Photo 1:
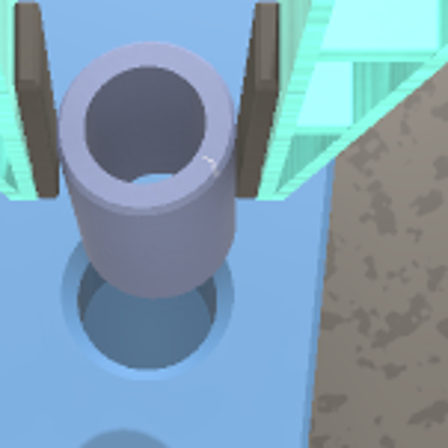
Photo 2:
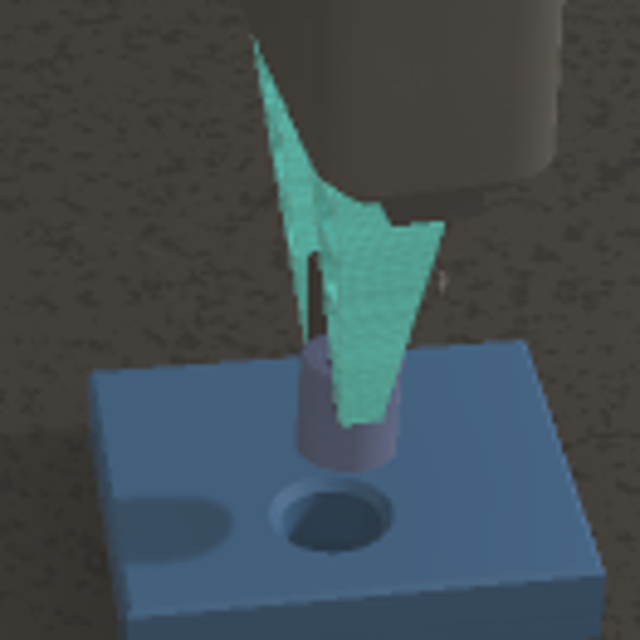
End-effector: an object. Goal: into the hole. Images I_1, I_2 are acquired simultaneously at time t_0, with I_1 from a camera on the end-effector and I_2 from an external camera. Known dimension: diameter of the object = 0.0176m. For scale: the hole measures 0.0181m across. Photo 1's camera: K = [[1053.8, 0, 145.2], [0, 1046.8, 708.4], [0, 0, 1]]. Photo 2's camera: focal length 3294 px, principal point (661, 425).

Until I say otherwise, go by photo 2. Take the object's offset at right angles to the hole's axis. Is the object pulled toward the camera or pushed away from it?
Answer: pulled

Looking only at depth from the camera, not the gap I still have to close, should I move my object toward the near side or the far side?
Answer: Toward the far side.

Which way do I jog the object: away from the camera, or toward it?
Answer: away

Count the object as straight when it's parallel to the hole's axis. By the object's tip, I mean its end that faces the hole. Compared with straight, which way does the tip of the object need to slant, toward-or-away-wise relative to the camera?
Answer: Away from the camera

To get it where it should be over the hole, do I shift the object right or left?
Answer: left

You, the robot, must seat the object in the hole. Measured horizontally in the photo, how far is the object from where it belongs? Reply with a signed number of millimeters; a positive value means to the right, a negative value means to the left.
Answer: +2.2 mm
